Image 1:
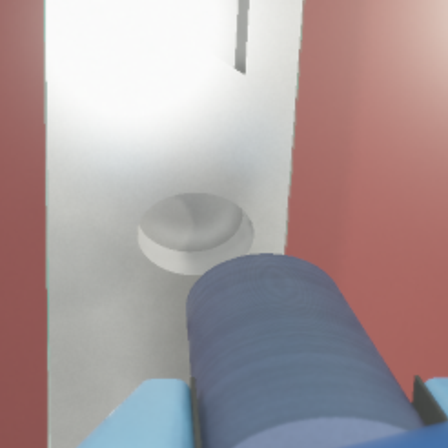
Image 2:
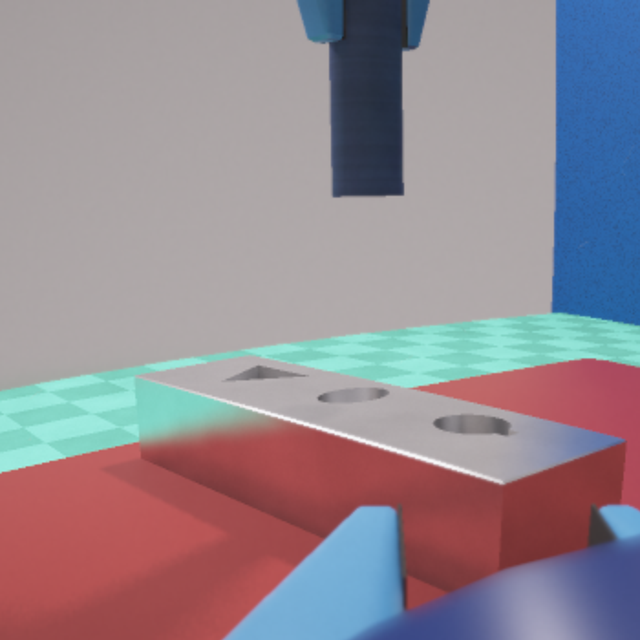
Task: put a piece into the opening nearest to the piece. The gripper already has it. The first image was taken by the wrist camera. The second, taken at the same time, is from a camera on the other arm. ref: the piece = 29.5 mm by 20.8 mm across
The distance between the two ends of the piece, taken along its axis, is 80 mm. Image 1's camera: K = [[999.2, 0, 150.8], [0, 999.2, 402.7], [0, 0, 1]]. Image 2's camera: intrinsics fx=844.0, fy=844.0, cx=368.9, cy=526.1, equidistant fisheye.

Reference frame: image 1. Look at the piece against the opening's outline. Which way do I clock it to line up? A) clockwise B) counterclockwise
A

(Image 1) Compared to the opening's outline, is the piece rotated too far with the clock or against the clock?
against

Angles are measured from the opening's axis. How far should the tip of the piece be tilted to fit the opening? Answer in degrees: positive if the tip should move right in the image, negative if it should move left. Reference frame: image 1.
-1.5°

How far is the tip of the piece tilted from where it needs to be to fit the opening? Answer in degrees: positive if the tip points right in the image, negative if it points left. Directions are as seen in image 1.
+1.5°

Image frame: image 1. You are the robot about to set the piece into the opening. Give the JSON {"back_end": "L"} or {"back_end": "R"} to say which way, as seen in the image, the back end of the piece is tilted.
{"back_end": "L"}

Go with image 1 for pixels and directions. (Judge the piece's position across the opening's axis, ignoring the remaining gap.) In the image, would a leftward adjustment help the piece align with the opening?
Yes

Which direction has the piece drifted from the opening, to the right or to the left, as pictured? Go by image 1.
It has drifted to the right.
